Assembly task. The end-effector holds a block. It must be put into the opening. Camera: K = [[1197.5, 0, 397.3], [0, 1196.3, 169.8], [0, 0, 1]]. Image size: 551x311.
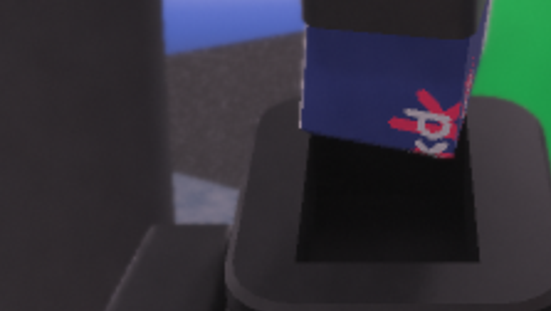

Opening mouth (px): [388, 180]
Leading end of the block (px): [399, 87]
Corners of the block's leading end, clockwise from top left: [361, 28], [477, 48], [444, 158], [309, 133]
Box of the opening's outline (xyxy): [295, 111, 480, 262]
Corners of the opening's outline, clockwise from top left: [312, 111], [466, 111], [480, 262], [295, 262]
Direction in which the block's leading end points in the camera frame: [-0.10, 0.83, 0.55]
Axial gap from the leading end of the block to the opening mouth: 0.0073 m

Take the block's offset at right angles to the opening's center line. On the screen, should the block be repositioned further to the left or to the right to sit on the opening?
It should be repositioned further to the left.

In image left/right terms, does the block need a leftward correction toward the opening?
Yes

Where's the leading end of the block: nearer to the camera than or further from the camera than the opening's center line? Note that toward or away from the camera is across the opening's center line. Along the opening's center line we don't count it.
Further

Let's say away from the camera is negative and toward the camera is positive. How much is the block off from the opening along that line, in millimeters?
-4.6 mm

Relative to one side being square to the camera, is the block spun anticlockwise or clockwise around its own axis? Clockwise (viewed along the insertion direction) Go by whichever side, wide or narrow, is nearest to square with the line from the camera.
Clockwise

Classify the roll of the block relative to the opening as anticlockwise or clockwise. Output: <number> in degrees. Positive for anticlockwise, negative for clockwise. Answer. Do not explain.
-11
